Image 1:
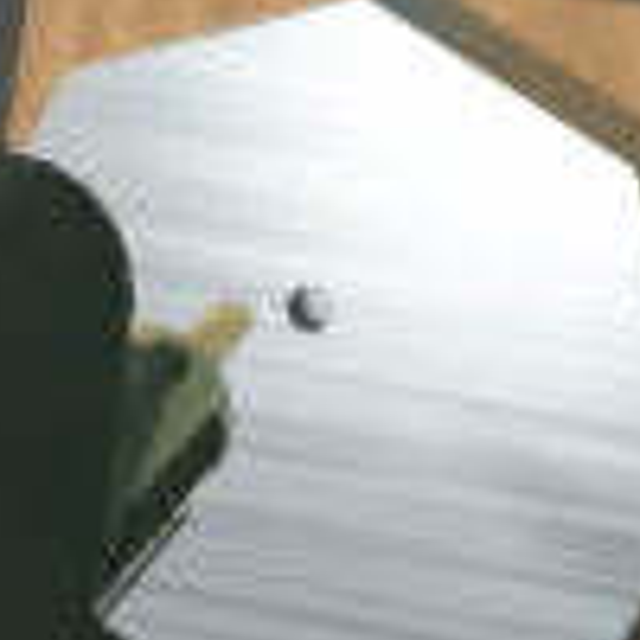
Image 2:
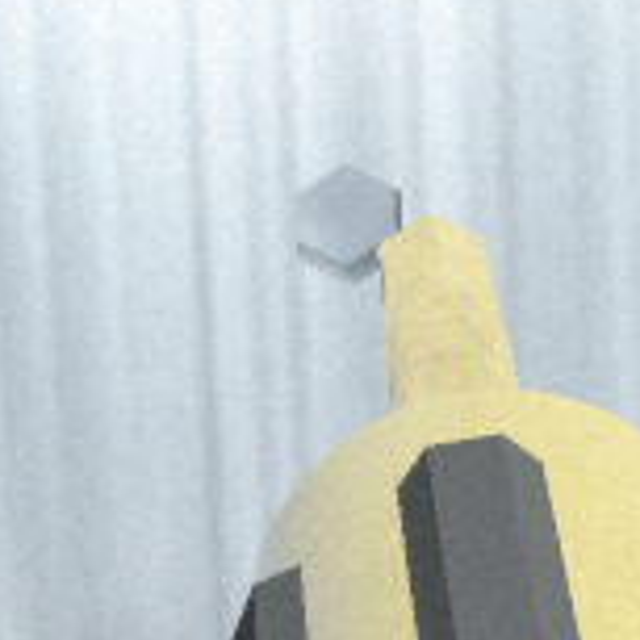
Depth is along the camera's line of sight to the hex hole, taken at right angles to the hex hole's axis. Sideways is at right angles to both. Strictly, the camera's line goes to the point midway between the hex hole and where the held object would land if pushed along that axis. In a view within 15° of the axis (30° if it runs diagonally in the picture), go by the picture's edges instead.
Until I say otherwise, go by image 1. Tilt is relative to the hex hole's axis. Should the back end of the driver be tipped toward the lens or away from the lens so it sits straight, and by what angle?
Away from the lens, 6°
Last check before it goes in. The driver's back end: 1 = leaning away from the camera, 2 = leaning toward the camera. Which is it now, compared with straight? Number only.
2
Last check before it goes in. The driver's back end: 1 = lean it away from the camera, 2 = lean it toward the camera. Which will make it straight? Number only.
1
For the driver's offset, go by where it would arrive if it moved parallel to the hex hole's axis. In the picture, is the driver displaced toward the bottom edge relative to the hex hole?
No
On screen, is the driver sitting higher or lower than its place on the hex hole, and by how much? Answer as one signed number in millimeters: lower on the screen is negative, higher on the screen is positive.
+3 mm
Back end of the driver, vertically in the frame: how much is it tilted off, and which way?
5°, down
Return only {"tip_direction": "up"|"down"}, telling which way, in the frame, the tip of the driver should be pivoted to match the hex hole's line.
{"tip_direction": "down"}
